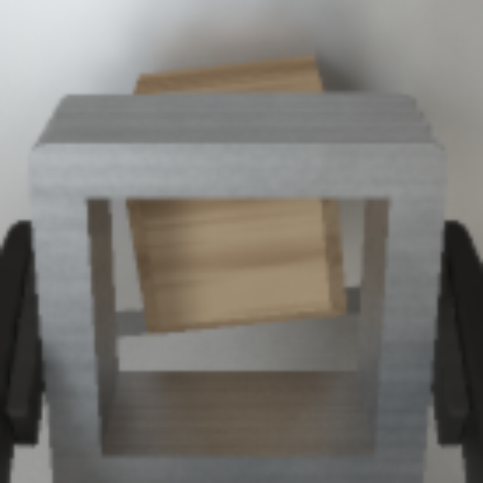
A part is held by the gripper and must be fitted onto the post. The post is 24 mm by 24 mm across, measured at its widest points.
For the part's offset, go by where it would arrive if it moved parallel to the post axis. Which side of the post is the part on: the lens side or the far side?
the far side

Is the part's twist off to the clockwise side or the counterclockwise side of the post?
clockwise

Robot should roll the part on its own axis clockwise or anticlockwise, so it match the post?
anticlockwise
